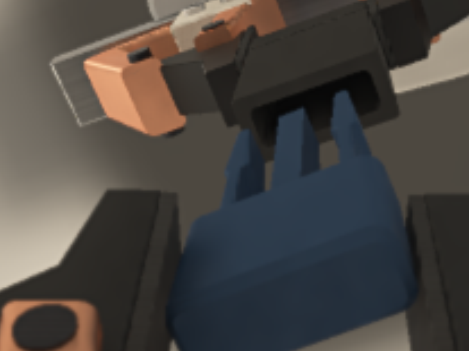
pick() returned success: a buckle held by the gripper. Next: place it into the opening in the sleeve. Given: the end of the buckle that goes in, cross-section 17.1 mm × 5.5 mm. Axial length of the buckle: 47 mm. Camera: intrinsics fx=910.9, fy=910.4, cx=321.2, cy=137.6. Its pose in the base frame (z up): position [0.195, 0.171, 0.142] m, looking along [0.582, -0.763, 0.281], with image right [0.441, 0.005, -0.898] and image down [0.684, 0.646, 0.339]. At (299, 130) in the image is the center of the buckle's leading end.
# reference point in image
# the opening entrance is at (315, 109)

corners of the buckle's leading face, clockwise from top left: (237, 132), (346, 89), (362, 127), (254, 169)
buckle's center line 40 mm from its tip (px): (292, 273)
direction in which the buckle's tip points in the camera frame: [-0.01, -0.33, 0.94]
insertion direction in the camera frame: [0.00, -0.33, 0.94]
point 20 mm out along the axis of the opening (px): (313, 160)
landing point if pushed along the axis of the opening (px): (301, 112)
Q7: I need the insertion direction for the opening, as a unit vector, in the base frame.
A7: [0.32, -0.93, 0.15]
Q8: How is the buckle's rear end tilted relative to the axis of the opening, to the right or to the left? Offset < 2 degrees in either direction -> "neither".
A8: neither
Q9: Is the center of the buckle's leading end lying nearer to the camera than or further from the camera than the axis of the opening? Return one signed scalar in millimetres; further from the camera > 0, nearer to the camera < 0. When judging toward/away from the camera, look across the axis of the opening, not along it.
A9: 0.5
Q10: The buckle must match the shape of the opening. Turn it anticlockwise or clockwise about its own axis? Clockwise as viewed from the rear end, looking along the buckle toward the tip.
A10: clockwise
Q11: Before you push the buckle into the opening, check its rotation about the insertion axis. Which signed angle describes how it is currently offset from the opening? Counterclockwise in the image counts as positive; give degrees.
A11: +2.3°
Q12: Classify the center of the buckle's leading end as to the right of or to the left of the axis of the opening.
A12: left
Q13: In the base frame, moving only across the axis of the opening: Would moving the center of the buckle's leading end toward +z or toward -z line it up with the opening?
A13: -z
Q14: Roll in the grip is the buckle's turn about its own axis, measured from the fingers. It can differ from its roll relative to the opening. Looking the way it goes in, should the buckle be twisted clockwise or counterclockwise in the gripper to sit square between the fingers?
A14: It should be twisted clockwise in the gripper.
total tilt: 0.6 degrees
